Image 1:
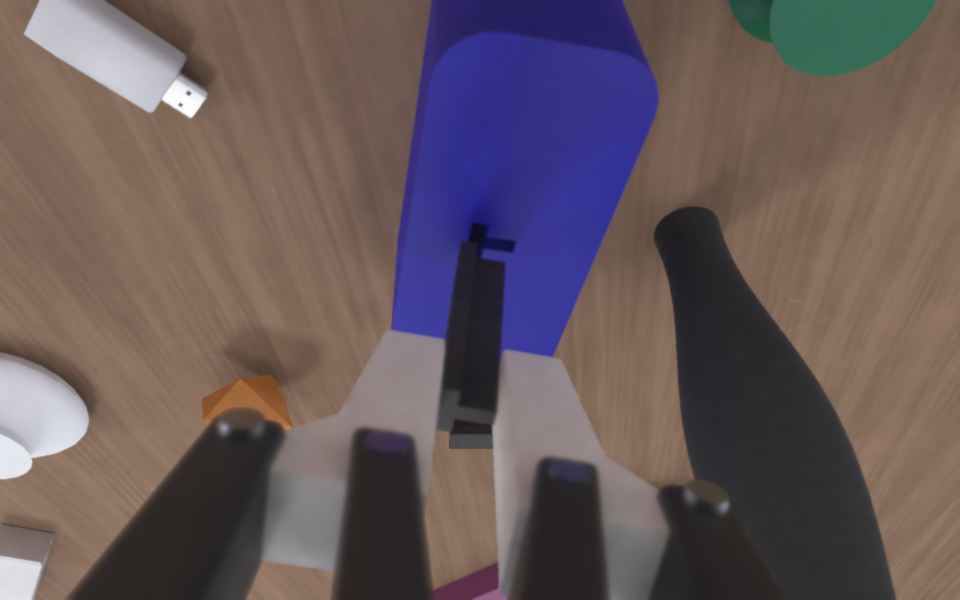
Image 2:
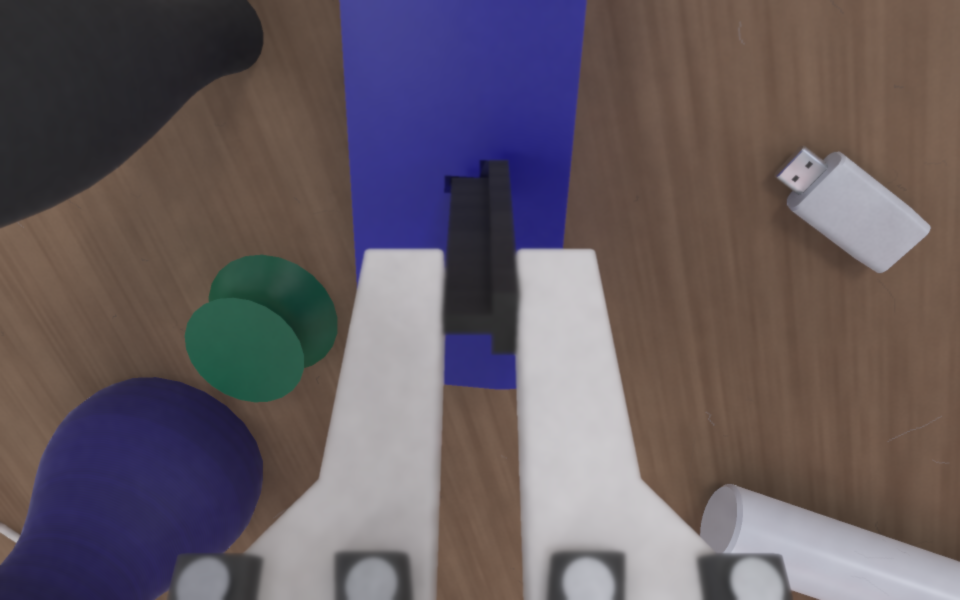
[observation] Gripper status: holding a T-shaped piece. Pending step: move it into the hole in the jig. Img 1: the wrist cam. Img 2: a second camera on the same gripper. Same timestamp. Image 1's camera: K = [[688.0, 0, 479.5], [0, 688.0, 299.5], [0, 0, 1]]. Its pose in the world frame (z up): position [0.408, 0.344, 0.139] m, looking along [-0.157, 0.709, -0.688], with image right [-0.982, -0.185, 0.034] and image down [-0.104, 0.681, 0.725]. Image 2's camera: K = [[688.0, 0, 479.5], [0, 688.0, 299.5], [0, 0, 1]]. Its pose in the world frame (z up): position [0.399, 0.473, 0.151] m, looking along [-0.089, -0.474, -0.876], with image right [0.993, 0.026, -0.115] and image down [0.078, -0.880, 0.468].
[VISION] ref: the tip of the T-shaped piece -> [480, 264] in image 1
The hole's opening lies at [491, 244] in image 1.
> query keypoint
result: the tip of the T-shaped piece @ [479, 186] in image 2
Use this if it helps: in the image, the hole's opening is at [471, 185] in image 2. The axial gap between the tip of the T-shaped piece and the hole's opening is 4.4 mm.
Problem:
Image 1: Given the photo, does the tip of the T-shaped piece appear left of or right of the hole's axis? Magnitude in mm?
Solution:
left, 2 mm
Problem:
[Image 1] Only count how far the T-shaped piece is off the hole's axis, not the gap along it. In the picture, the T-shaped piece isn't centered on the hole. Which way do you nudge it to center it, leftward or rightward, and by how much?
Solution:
Rightward, 2 mm
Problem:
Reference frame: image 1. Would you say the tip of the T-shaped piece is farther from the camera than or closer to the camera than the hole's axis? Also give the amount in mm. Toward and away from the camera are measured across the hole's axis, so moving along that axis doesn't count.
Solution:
farther, 1 mm
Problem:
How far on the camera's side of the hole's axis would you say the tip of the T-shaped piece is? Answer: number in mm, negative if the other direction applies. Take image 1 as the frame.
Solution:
-1
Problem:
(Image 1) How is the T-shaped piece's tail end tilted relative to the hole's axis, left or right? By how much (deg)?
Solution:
left, 5 degrees
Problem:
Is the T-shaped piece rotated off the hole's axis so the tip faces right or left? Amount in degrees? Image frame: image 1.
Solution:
right, 5 degrees
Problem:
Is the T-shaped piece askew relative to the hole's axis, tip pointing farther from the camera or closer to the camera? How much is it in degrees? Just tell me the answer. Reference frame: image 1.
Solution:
farther, 8 degrees
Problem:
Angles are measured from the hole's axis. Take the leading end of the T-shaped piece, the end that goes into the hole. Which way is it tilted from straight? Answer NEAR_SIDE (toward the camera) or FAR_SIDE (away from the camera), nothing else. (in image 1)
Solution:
FAR_SIDE
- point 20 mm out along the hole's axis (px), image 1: [496, 318]
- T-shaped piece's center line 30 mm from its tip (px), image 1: [469, 372]
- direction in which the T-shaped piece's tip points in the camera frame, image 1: [0.06, -0.63, 0.78]
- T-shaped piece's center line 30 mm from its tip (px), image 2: [479, 284]
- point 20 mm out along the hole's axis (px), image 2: [454, 228]
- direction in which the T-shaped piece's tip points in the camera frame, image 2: [0.00, -0.57, 0.82]
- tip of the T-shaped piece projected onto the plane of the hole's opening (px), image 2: [482, 177]
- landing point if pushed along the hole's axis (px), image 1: [480, 248]
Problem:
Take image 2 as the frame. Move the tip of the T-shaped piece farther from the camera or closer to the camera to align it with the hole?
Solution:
farther
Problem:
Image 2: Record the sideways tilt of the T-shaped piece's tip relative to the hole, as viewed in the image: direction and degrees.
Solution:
Left, 8°
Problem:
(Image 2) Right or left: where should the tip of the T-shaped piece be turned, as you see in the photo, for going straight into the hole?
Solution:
right
